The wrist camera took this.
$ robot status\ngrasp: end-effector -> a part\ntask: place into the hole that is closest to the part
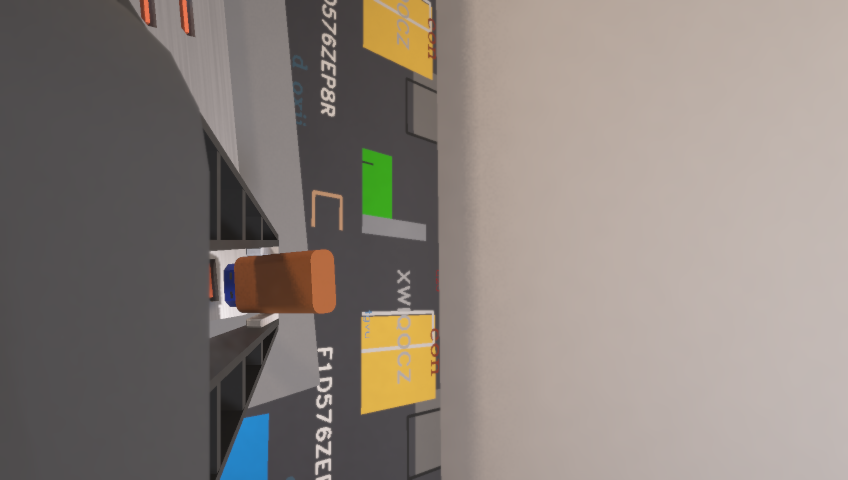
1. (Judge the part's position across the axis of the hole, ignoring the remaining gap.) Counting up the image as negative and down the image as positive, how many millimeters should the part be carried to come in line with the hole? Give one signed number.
-1.9 mm

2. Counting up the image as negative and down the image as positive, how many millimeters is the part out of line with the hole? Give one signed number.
+1.9 mm

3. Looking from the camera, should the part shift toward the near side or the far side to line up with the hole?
Near side

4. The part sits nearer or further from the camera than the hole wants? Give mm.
Further, 3.0 mm.

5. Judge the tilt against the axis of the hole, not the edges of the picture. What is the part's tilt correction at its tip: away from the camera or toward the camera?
The tip needs 3.0° away from the camera.

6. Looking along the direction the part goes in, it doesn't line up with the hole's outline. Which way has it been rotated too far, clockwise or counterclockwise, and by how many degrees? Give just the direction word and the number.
clockwise 2.8

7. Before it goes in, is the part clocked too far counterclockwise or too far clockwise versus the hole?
clockwise
